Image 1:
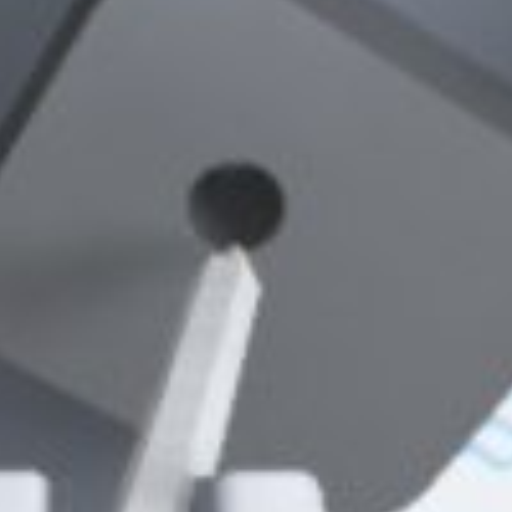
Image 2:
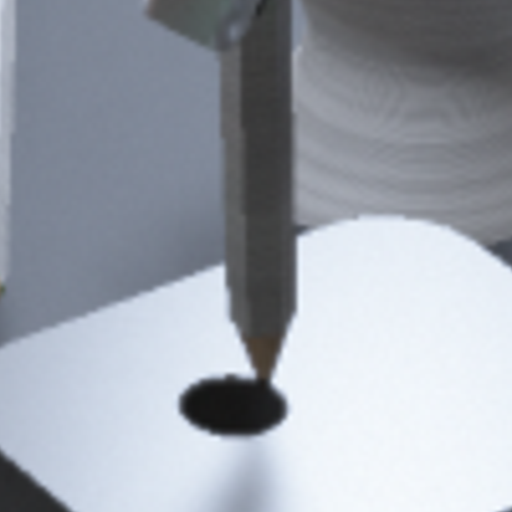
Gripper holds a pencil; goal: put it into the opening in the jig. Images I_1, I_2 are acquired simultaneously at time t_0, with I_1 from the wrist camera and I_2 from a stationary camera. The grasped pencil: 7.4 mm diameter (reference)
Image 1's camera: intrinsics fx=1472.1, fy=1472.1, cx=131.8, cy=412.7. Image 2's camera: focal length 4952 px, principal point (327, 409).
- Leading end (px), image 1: (237, 246)
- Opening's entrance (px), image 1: (234, 209)
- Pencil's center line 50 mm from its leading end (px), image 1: (168, 474)
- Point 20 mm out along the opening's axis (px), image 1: (239, 282)
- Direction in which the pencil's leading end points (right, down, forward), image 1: [0.18, -0.49, 0.85]
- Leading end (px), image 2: (264, 390)
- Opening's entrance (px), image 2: (233, 406)
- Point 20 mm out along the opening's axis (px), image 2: (239, 250)
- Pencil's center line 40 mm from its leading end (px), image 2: (256, 99)
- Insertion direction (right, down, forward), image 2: [-0.04, 0.83, 0.56]
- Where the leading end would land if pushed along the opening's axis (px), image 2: (263, 412)
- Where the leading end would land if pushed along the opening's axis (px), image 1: (236, 236)
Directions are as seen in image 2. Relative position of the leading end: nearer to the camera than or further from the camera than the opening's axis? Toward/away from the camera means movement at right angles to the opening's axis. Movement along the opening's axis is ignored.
Nearer
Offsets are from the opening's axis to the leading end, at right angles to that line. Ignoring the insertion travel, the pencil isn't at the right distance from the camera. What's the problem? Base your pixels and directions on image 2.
It's too close to the camera.
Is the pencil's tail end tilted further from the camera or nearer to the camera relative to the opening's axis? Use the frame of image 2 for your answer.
Nearer
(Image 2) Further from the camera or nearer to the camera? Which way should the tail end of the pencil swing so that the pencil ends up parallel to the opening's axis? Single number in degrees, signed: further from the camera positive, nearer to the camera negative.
8
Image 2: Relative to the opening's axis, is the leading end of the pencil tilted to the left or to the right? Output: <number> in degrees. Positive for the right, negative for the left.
3
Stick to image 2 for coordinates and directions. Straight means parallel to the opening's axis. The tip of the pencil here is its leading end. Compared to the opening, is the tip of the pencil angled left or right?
Right.
